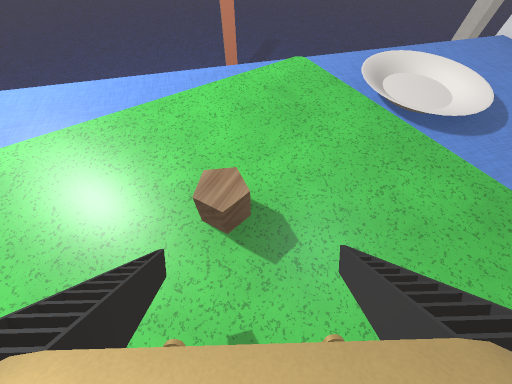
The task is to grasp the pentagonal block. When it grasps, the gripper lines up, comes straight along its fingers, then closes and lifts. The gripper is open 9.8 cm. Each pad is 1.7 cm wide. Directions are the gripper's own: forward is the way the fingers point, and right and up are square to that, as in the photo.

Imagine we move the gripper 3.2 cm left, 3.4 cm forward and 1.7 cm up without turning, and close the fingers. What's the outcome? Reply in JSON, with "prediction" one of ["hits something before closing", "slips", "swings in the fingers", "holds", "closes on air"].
{"prediction": "slips"}

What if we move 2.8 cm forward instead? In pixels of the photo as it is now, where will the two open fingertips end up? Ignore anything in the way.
[180, 242] and [323, 239]

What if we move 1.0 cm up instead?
[163, 246] and [340, 242]

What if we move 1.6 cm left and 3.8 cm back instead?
[85, 312] and [335, 305]

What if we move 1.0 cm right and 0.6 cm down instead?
[184, 272] and [356, 268]

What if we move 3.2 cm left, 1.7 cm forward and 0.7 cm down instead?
[124, 261] and [278, 257]

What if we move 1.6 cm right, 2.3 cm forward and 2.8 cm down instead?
[204, 284] and [347, 280]
